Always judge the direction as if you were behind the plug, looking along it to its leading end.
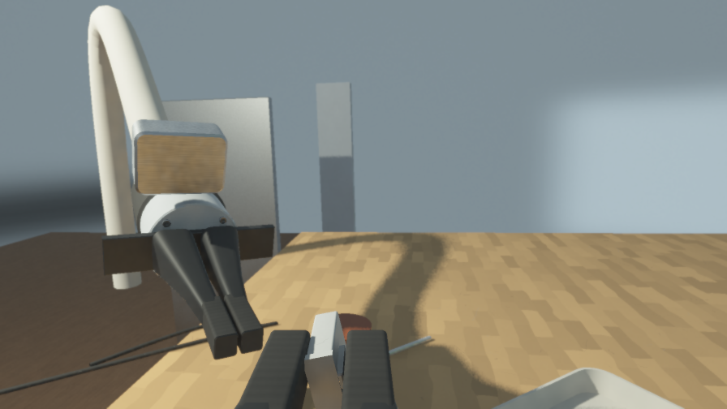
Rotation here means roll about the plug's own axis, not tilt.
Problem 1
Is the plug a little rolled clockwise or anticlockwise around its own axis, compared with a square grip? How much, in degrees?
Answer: 12.2° anticlockwise
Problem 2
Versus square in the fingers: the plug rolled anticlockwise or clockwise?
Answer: anticlockwise
